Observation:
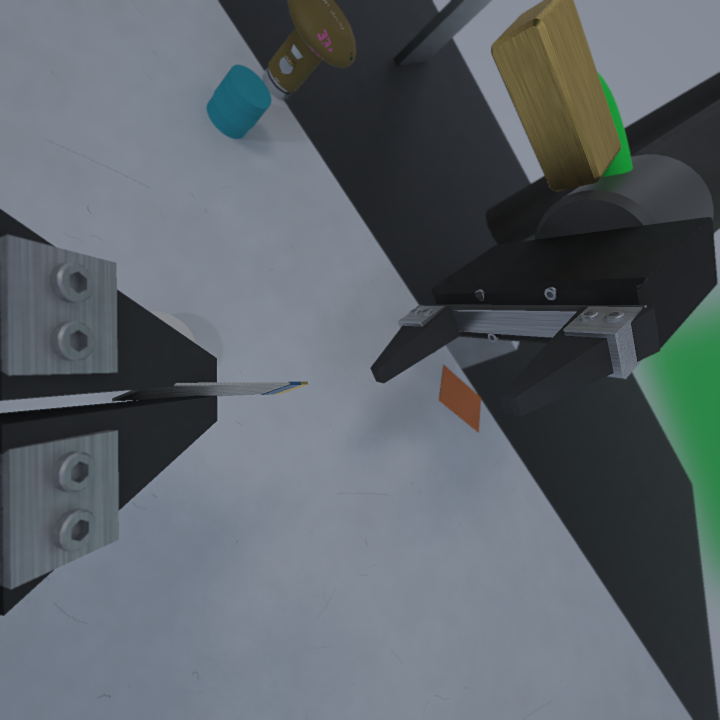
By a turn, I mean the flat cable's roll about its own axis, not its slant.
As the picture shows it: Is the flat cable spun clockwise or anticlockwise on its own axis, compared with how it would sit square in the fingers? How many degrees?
anticlockwise, 18 deg

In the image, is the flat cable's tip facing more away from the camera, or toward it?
away
